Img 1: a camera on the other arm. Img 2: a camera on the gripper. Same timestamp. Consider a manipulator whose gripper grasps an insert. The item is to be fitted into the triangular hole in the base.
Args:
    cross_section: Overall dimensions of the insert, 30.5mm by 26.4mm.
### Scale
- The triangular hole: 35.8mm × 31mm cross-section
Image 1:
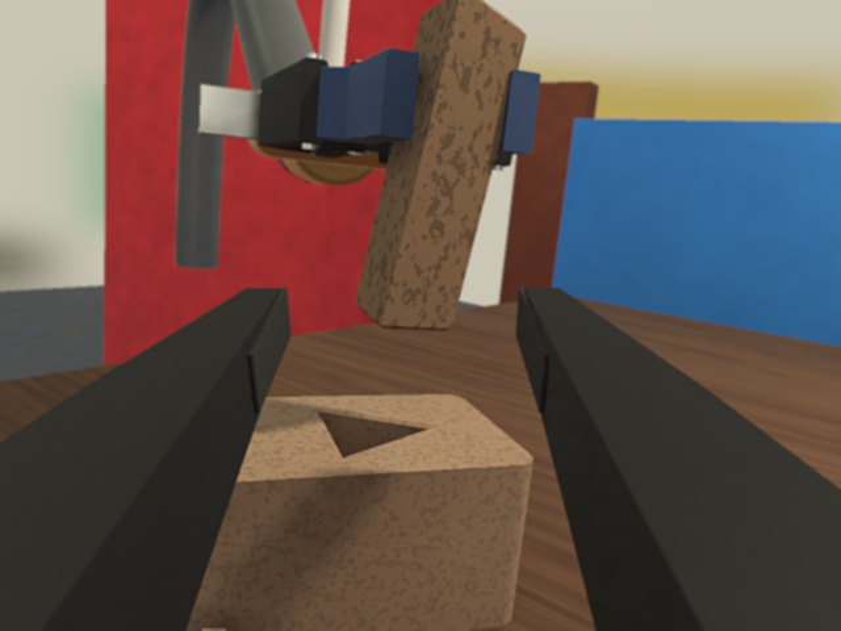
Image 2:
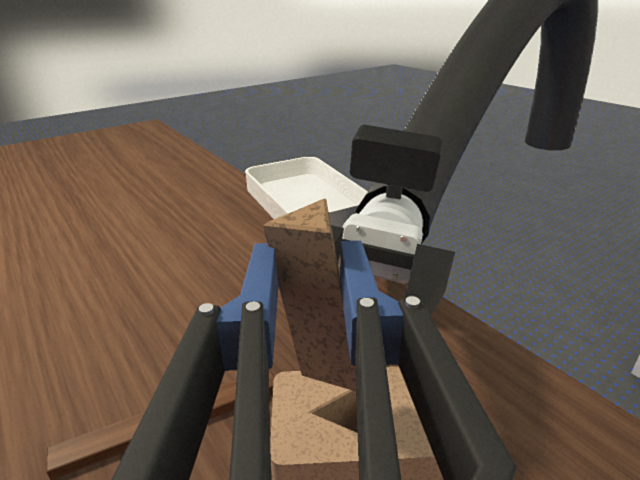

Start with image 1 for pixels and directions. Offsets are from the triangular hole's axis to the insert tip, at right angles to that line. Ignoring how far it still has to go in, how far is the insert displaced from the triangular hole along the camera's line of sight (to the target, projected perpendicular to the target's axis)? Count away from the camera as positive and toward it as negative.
+4 mm
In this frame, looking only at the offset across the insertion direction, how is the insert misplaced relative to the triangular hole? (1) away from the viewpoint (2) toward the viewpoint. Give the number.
1
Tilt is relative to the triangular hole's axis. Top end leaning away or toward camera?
away
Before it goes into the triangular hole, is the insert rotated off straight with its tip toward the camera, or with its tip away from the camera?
It's rotated with its tip toward the camera.
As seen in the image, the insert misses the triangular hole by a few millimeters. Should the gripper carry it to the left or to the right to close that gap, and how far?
To the left, 6 mm
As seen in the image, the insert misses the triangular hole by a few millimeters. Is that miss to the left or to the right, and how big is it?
To the right, 6 mm
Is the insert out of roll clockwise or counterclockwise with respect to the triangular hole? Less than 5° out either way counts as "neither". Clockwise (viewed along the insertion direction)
neither
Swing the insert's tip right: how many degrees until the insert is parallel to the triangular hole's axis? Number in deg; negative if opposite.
8
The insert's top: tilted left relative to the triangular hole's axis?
No
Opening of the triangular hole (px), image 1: (365, 428)
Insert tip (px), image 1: (395, 322)
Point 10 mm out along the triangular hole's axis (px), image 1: (367, 395)
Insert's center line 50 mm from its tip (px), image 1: (437, 147)
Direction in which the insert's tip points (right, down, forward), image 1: [-0.24, 0.96, 0.14]
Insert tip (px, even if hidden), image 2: (337, 372)
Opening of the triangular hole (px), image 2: (350, 410)
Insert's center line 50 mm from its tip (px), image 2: (321, 290)
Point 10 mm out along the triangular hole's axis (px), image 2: (350, 397)
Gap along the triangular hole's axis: 31 mm
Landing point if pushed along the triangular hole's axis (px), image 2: (337, 414)
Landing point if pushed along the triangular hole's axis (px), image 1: (386, 424)
